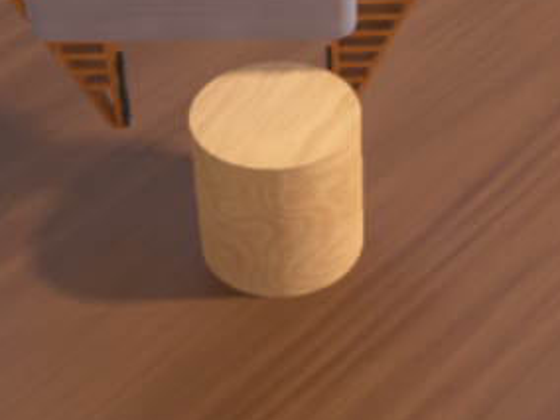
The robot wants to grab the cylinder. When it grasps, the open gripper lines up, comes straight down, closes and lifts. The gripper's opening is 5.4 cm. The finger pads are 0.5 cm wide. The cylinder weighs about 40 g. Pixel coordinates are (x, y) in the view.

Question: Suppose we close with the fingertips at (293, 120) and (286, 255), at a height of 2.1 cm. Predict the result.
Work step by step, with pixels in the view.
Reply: Way in: clear.
The fingers overlap it by 2.3 cm from their tips.
Width at the pads: 4.2 cm
Once gripped, the pads press on it head-on.
Weight: about 40 g
Center of mass: (278, 178), 0.3 cm horizontally from the middle of where it's gripped
The pads can hold that.
Answer: It's held firmly, and lifts cleanly.
